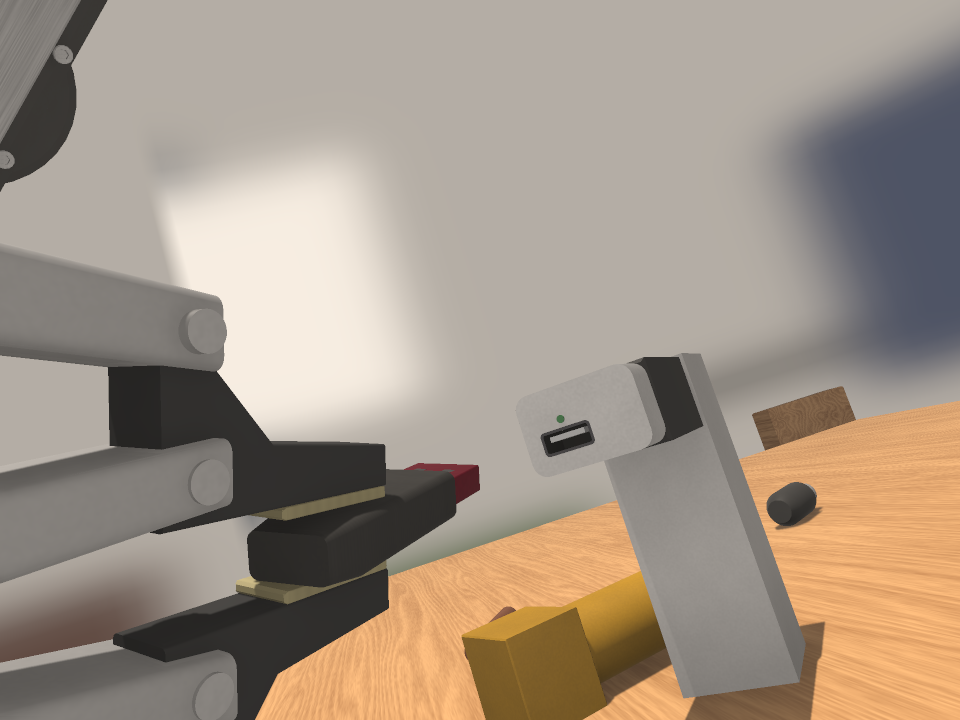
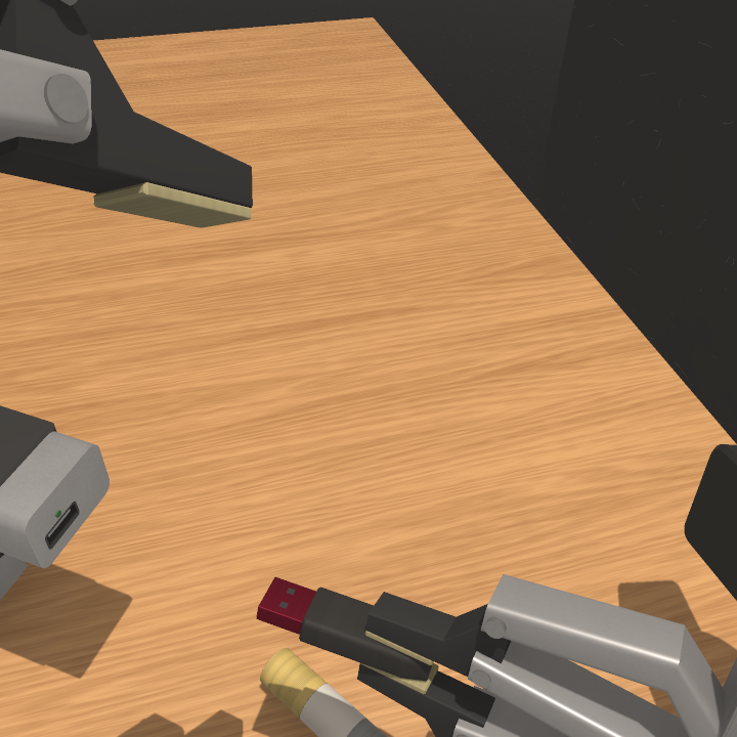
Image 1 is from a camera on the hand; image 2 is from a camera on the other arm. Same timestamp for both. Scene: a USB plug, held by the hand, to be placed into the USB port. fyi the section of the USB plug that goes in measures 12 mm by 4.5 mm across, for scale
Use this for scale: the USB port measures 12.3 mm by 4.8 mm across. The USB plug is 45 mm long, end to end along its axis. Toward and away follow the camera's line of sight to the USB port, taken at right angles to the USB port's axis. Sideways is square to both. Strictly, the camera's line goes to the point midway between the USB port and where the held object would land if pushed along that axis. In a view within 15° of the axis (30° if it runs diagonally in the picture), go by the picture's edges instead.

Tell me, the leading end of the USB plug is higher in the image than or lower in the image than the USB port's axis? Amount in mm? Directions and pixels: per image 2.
higher, 0.2 mm

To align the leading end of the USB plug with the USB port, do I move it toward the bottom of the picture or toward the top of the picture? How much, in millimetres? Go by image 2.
down, 0.2 mm

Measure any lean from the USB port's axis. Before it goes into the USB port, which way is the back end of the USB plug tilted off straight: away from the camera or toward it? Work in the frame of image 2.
The back end is tilted 6° away from the camera.

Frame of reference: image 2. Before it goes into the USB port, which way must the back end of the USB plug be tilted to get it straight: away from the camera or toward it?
The back end must be tilted 6° toward the camera.

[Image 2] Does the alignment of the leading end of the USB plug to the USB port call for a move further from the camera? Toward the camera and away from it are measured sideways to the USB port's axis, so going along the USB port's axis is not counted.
no

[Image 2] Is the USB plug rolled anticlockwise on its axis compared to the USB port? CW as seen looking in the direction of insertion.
no
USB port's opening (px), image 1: (567,438)
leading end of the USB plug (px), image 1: (448,476)
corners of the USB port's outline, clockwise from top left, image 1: (542,436), (586,422), (592,440), (548,454)
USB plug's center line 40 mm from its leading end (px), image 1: (313,545)
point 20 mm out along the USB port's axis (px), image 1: (536,447)
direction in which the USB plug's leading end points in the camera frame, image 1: [0.38, -0.07, 0.92]
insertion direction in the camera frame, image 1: [0.45, 0.00, 0.89]
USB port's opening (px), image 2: (62,525)
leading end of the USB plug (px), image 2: (265,597)
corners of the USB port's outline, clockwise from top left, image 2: (74,502), (78,513), (50,547), (46,537)
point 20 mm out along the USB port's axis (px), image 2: (124,547)
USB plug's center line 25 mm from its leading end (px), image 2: (356,629)
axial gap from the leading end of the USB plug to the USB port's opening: 62.0 mm
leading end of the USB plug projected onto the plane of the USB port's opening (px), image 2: (64,524)
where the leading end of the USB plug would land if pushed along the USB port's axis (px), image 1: (569,440)
